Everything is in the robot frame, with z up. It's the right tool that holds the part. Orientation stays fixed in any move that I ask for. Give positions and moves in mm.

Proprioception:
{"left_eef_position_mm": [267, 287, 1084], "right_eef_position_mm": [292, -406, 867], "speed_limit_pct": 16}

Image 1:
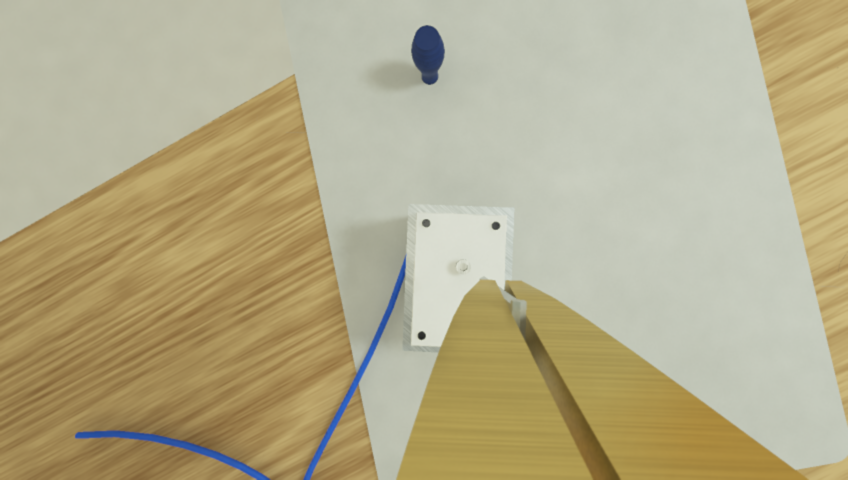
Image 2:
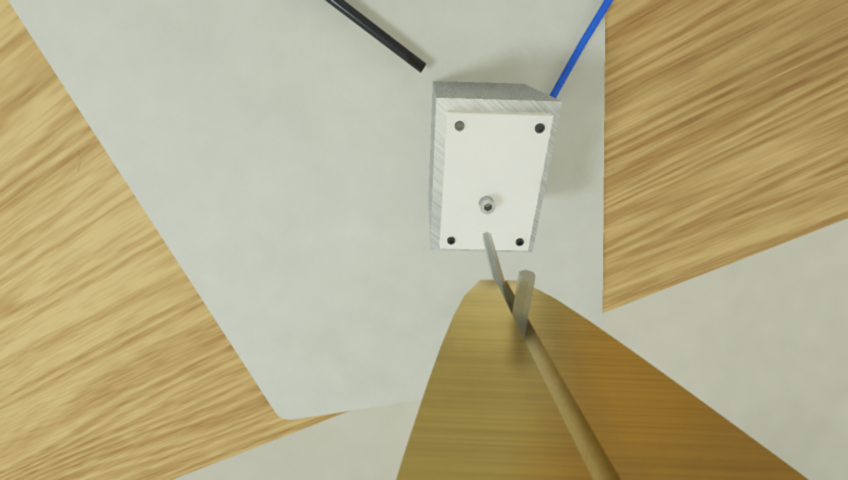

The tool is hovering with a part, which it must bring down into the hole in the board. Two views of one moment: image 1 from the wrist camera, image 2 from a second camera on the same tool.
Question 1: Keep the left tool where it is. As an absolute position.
[267, 287, 1084]
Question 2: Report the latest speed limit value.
16%
